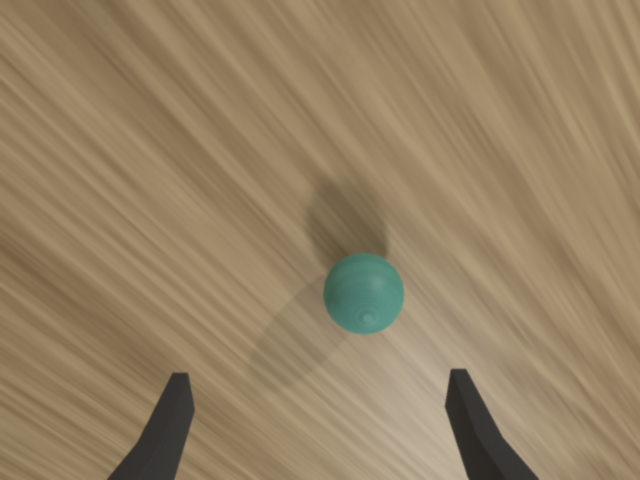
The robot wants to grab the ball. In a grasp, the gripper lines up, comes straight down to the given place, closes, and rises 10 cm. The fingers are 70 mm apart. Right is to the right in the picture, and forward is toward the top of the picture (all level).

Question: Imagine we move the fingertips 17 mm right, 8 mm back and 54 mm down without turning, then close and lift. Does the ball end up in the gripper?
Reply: Yes

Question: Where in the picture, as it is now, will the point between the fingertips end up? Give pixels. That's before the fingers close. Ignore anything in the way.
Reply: (362, 300)

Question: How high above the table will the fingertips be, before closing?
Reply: 18 mm
